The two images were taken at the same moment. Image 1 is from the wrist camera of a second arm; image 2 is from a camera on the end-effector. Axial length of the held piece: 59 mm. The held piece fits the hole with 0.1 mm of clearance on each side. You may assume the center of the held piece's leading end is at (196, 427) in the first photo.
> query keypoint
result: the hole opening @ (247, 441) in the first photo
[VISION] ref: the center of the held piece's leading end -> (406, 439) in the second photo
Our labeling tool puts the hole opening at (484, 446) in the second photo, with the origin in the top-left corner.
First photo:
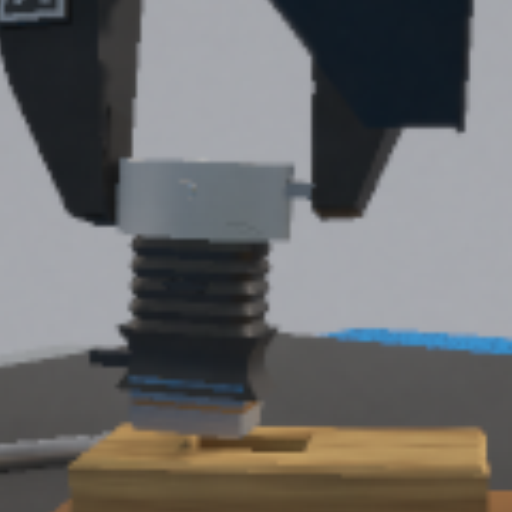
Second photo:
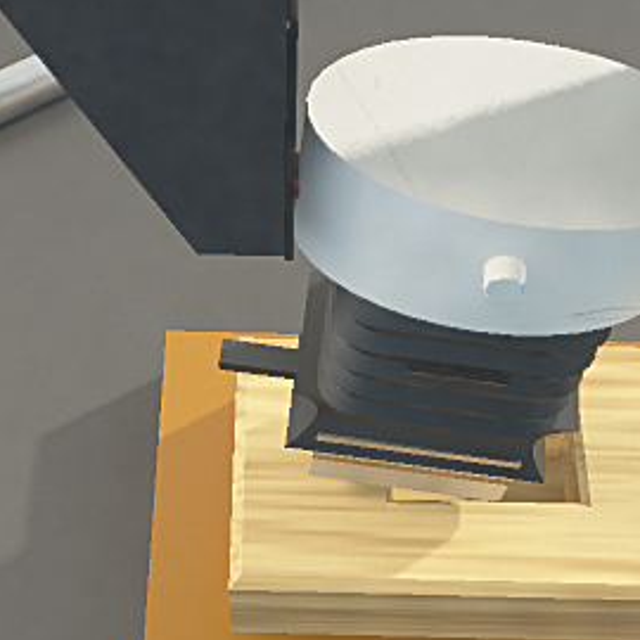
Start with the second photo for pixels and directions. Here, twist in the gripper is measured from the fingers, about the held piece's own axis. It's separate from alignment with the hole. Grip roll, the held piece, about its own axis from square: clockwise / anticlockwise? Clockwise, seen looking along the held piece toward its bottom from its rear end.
clockwise
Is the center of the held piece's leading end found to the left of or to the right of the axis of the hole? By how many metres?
0.010 m left
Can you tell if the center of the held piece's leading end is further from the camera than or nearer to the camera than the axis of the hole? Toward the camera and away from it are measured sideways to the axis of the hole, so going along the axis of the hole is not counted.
nearer
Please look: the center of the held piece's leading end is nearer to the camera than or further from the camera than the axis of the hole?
nearer
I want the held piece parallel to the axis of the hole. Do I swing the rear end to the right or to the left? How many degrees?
3 deg left
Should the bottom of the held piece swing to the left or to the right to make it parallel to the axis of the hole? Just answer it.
right
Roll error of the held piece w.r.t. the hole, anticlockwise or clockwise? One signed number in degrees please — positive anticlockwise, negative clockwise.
-6
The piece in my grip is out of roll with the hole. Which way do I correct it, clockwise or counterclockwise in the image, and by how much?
Counterclockwise, by 6°.
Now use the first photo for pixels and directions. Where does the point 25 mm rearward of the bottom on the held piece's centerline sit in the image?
(199, 316)
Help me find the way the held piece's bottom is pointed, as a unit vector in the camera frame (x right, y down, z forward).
[-0.05, 0.99, 0.16]
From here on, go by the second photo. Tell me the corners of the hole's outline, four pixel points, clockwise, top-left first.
(390, 393), (571, 398), (583, 501), (393, 496)
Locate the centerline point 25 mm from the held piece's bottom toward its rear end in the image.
(445, 337)
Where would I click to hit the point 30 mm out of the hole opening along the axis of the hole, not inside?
(533, 321)
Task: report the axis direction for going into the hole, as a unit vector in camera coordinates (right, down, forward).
[-0.01, 0.45, 0.89]
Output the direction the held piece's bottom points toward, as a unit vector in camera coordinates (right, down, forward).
[-0.06, 0.44, 0.89]
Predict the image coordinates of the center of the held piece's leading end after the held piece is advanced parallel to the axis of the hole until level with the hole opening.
(403, 449)
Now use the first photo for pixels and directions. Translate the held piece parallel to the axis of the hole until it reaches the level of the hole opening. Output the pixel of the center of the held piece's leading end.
(196, 441)
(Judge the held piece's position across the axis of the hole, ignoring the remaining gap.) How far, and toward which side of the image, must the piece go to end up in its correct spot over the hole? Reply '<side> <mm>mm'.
right 11mm
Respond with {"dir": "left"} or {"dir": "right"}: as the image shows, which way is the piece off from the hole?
{"dir": "left"}
